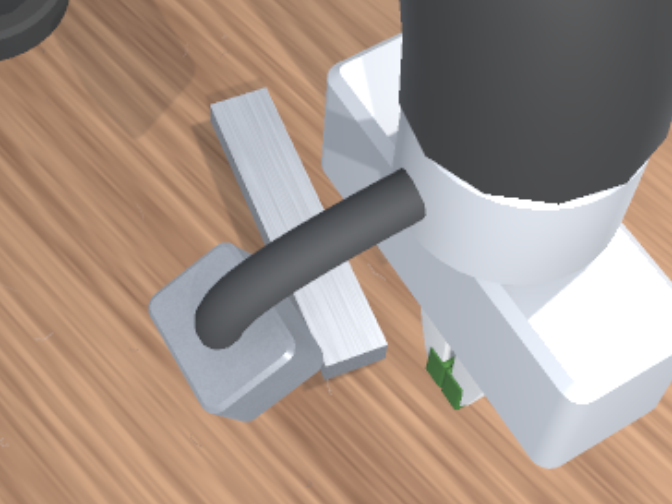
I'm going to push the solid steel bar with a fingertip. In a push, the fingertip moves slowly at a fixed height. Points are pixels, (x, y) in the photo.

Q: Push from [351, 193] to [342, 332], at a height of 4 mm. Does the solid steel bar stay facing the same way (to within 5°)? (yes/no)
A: no
